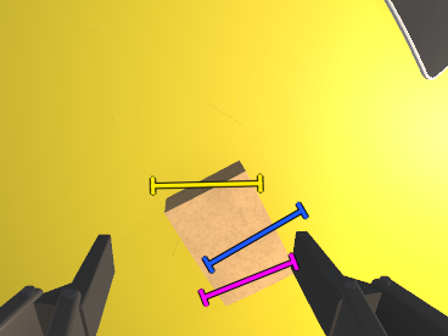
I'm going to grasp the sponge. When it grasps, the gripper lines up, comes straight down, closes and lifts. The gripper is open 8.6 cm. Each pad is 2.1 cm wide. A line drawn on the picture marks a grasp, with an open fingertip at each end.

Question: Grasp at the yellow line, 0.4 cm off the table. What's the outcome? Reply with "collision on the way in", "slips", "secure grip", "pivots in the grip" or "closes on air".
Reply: slips
